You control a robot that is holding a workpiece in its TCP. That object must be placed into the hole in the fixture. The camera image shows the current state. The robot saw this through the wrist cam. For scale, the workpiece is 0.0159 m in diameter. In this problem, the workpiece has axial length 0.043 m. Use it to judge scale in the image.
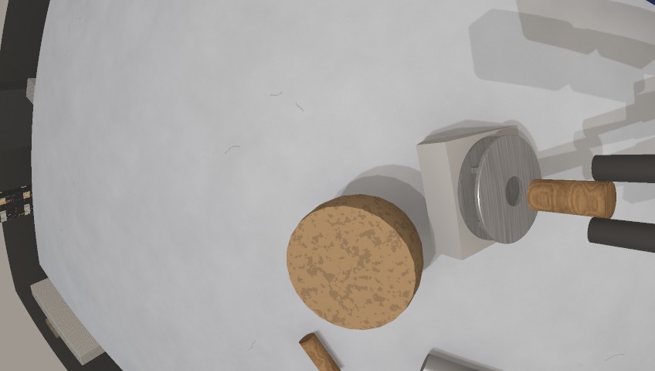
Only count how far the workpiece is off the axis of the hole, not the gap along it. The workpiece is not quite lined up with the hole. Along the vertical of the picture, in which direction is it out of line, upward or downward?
Downward
